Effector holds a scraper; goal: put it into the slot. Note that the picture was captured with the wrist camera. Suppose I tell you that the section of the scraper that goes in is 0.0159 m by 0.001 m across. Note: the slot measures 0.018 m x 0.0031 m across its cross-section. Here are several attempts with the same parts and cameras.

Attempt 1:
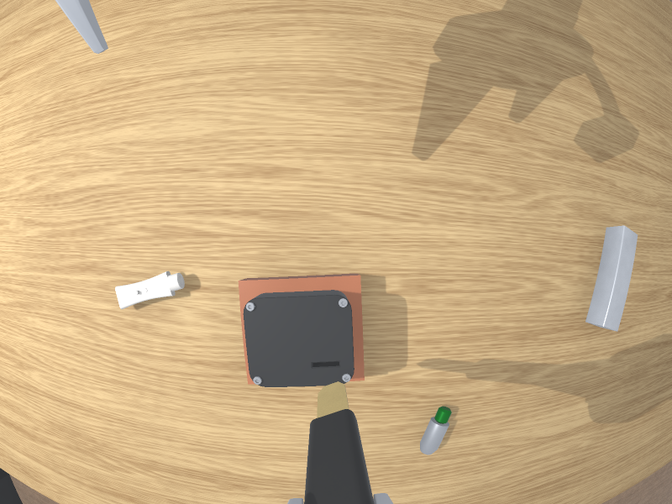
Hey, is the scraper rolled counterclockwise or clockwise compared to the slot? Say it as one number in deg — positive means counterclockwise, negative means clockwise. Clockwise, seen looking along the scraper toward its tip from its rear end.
18
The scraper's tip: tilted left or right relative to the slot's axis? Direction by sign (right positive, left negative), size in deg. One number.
0
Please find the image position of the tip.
(331, 384)
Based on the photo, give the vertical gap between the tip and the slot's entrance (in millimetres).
28.2

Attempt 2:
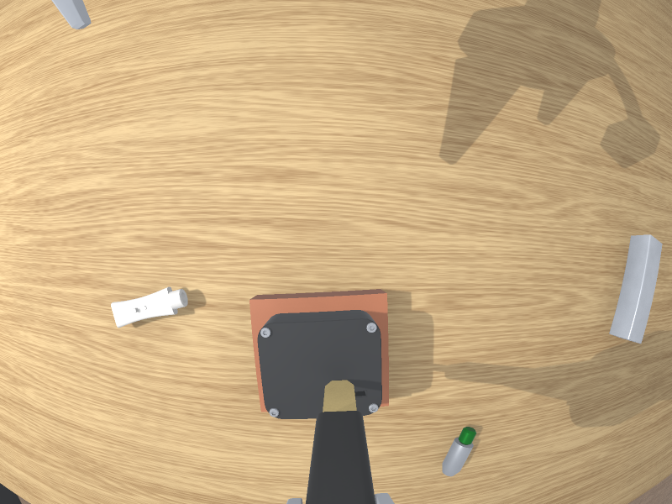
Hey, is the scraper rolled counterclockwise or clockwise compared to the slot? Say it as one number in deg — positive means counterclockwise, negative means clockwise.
0
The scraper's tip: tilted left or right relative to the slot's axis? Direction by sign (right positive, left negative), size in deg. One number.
3
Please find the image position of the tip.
(339, 380)
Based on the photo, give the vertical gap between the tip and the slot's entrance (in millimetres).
2.0

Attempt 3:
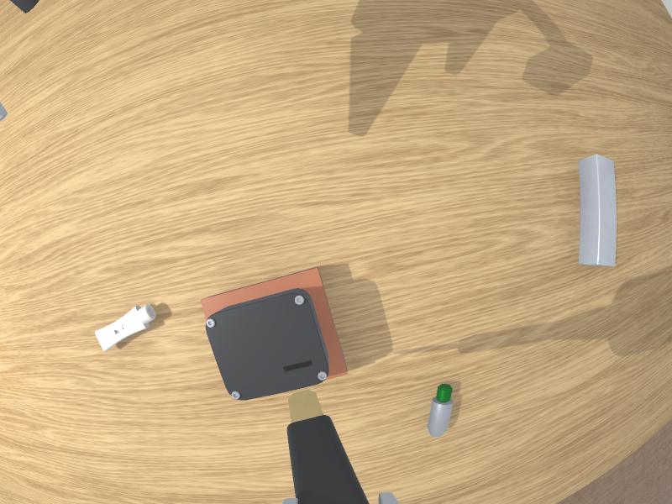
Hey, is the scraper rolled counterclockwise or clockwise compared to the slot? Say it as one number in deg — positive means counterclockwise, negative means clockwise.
-3
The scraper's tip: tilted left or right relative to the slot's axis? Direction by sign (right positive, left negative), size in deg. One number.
-8
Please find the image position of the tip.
(300, 391)
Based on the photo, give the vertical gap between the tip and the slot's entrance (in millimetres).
21.4

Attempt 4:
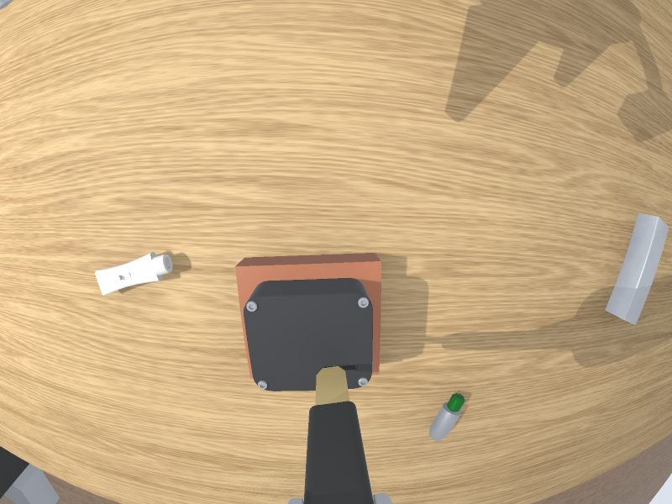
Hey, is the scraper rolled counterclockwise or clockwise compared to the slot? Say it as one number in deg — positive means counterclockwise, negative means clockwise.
6
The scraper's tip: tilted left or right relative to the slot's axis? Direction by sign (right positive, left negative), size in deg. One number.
0
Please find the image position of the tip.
(330, 367)
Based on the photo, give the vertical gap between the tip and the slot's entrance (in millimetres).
2.7

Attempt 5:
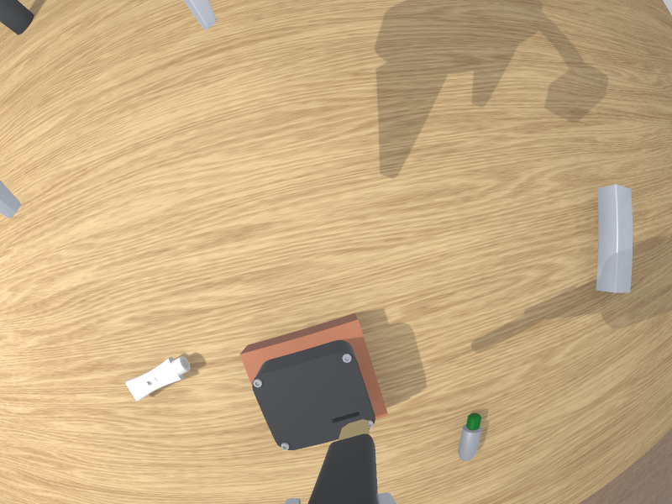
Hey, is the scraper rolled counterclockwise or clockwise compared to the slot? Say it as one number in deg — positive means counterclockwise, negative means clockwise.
1
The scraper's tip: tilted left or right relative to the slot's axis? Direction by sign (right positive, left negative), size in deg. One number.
5
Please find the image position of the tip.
(355, 421)
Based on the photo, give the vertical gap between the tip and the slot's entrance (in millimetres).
22.5

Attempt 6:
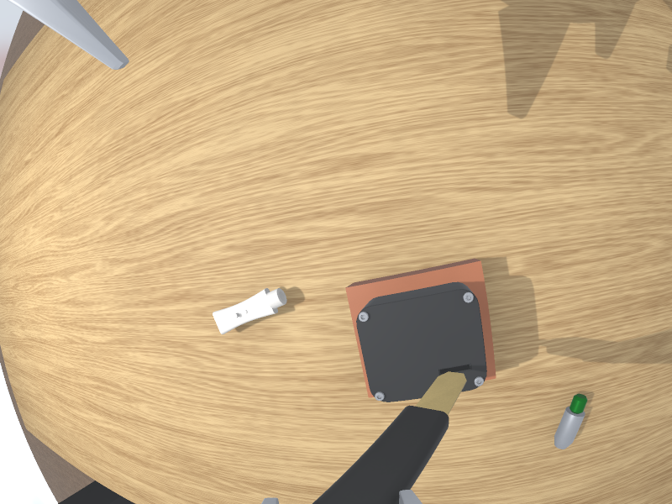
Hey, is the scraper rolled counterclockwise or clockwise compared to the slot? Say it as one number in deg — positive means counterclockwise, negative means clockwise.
-9
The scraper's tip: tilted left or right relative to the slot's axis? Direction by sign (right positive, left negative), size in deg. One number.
20
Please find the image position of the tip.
(455, 372)
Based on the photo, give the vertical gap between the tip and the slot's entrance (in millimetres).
11.6

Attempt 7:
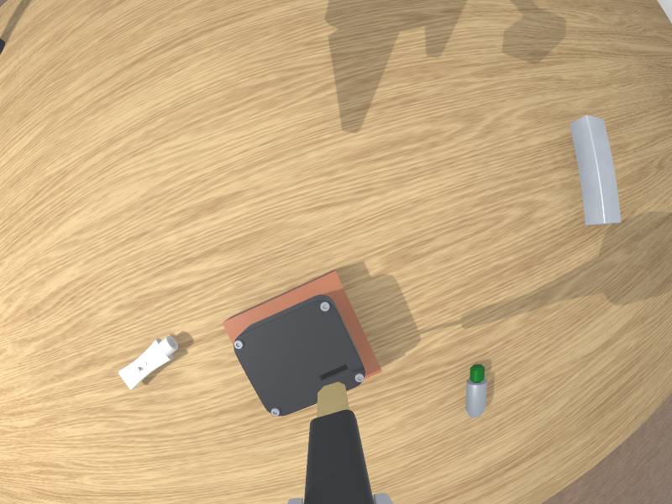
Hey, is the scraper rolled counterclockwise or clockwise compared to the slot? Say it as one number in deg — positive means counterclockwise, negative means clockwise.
-7
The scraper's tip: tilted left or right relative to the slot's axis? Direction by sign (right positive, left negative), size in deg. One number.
0
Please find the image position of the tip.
(331, 384)
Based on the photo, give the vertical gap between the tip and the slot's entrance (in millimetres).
17.4

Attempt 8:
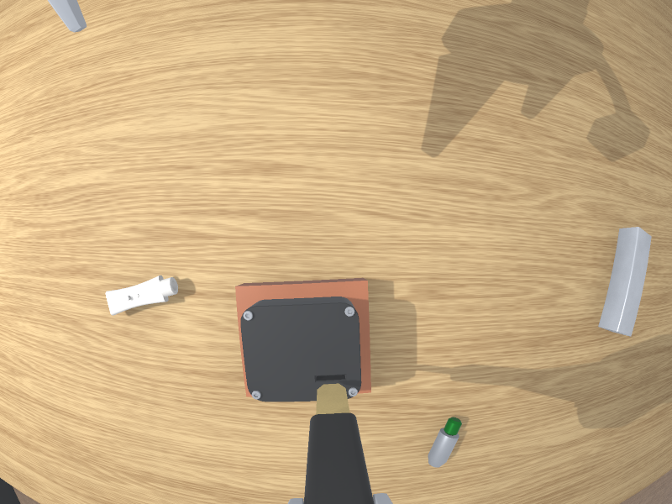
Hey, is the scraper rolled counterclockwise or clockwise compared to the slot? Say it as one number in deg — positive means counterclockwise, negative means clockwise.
0
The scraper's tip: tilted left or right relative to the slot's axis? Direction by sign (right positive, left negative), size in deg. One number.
0
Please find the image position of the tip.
(331, 384)
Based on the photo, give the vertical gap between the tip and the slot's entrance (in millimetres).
9.8
